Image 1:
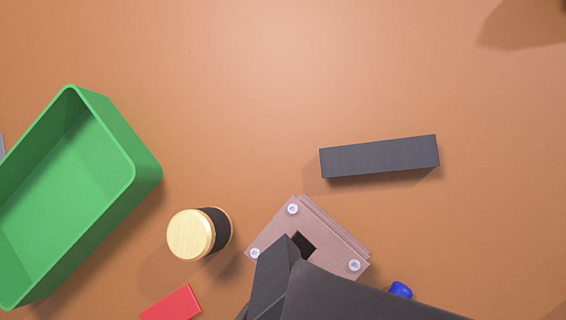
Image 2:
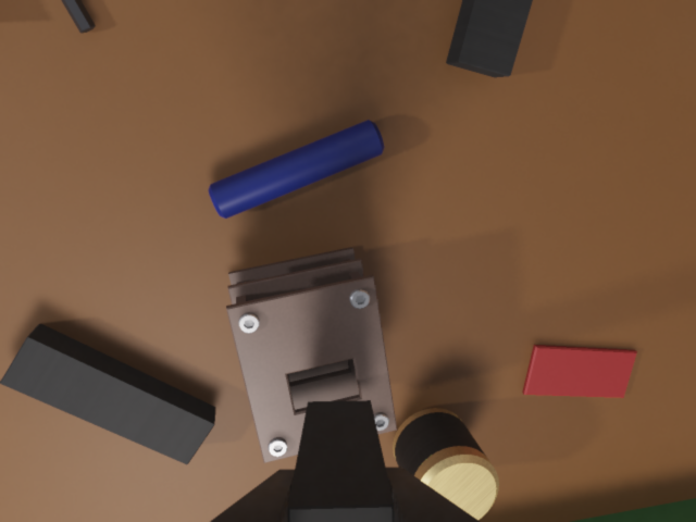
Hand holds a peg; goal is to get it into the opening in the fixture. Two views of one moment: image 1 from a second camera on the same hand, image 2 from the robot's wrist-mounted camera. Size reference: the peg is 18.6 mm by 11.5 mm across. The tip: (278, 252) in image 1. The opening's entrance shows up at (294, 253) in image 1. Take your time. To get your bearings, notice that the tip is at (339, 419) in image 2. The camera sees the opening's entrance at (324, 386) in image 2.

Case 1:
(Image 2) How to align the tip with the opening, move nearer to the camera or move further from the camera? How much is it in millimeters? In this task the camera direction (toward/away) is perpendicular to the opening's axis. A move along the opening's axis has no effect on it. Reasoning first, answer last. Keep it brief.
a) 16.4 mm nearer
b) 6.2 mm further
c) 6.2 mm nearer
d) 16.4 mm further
Image 2: tip at (339, 419), opening at (324, 386)
Image 1: tip at (278, 252), opening at (294, 253)
Let g be the gap along the axis, d the offset away from image 2's camera, and s the offset to the right in image 2
s ≈ 1.5 mm
In image 2 it looks 10.5 mm out along the axis: 0.5 g + 0.86 d - 0.01 s = 10.5
In image 1 it looks -5.8 mm across the axis (down is positive): -0.98 d + 0.21 s = -5.8
Solving: g = 10.3 mm, d = 6.2 mm
So: c
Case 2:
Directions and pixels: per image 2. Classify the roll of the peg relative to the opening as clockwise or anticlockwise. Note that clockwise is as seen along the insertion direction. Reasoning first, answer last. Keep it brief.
Across its tip, its midline runs from (309, 420) to (369, 419)
Matched to the opening, that would run from (310, 425) to (368, 414)
So it's rolled about 10° clockwise
So: clockwise
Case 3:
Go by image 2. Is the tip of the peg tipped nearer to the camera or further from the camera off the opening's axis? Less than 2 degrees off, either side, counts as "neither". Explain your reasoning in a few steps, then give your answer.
If it were straight, the peg would be seen about 34° from end-on
It's seen about 17° from end-on
Its back end leans 34 - 17 = 17° nearer to the camera, so its tip points further from the camera
So: further
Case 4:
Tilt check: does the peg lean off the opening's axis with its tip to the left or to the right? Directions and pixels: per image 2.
right
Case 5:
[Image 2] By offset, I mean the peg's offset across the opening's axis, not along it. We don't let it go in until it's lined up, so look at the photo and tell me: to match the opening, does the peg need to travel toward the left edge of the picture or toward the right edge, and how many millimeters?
Toward the left edge, 1.5 mm
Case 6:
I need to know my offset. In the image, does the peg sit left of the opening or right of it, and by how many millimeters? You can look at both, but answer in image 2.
Right of it, 1.5 mm
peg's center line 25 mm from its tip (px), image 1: (279, 270)
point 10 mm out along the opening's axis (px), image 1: (290, 258)
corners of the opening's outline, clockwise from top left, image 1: (297, 230), (316, 248), (291, 277), (273, 258)
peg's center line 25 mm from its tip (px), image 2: (340, 450)
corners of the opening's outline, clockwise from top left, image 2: (287, 374), (353, 359), (360, 398), (295, 413)
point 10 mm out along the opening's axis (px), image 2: (329, 403)
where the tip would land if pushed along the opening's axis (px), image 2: (334, 401)
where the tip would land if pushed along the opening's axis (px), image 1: (284, 248)
